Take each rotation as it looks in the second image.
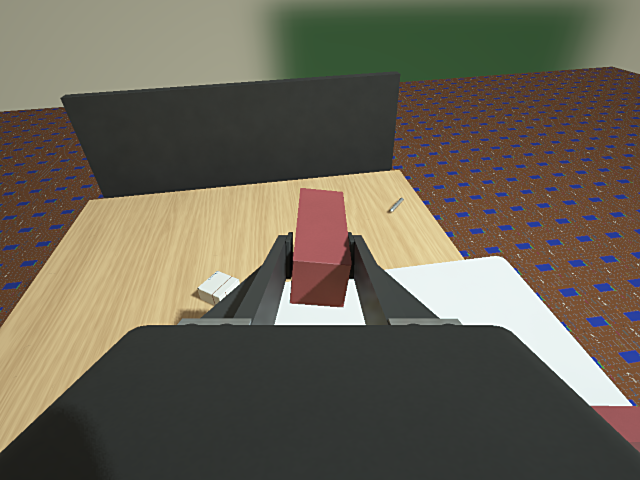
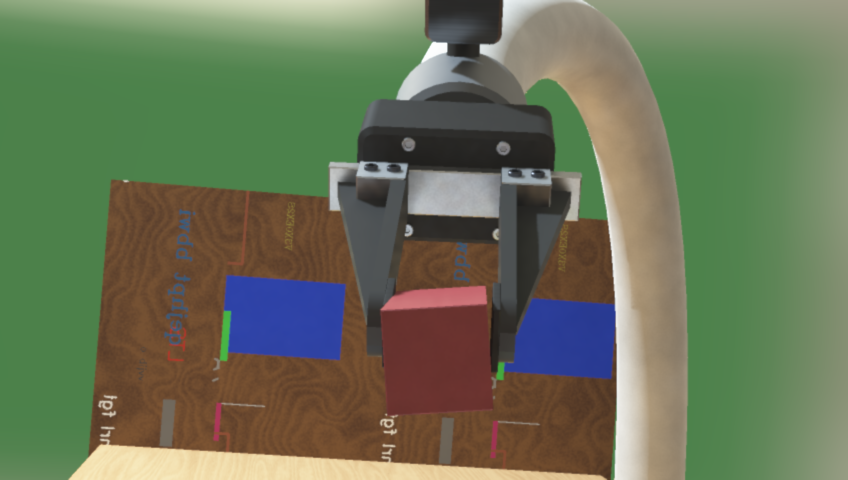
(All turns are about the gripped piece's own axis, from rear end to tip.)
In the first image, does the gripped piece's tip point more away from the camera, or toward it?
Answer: away
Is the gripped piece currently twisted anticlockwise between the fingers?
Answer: yes
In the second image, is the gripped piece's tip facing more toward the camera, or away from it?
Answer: toward
